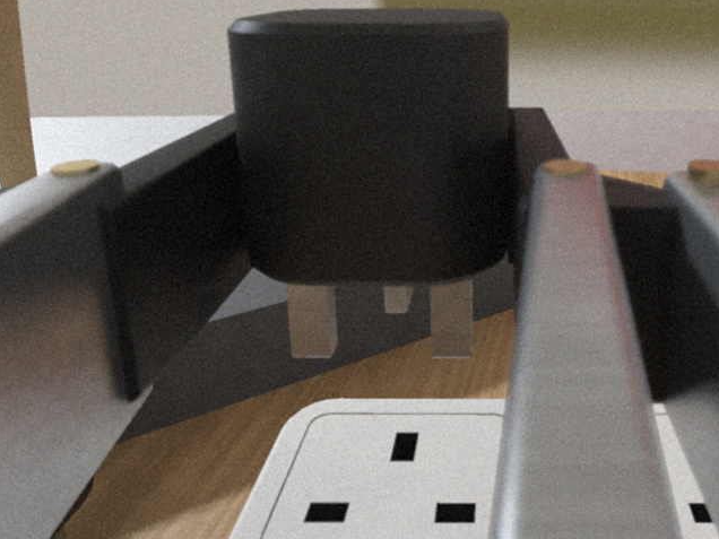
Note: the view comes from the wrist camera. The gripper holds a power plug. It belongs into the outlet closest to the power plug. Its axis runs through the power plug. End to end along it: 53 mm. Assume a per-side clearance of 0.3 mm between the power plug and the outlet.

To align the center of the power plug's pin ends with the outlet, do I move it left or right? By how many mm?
0.0 mm
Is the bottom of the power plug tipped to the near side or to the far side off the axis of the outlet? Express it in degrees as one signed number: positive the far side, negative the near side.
-0.3
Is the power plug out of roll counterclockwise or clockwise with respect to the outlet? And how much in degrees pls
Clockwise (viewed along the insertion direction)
0.0°
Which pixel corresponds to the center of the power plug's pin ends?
(393, 323)
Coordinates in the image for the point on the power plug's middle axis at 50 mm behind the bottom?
(382, 32)
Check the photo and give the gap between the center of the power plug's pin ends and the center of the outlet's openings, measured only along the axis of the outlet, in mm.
30.5 mm
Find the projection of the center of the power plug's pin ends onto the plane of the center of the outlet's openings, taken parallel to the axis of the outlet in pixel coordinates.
(399, 473)
